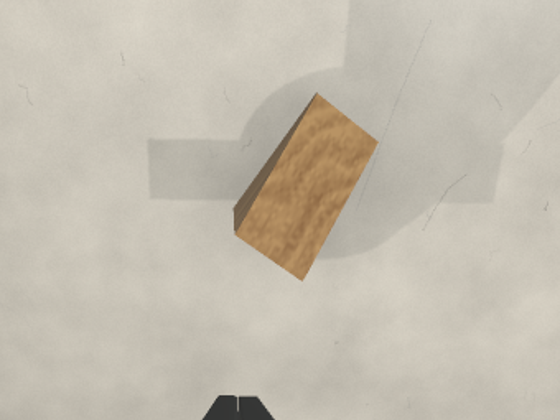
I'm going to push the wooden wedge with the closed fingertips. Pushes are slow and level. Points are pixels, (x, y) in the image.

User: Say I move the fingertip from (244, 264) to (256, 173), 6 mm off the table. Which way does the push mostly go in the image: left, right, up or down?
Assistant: up

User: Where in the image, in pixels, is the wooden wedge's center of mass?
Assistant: (294, 198)

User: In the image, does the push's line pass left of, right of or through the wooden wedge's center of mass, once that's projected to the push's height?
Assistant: Left of it

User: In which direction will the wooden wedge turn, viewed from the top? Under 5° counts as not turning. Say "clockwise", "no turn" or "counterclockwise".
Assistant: clockwise
